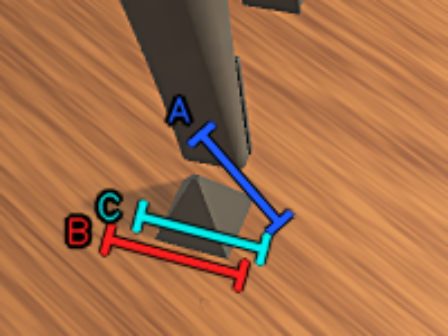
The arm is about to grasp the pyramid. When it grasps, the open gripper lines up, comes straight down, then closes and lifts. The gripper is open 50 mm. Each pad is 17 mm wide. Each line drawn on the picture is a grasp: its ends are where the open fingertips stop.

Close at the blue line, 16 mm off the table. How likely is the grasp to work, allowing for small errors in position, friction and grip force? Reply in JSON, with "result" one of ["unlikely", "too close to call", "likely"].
{"result": "unlikely"}
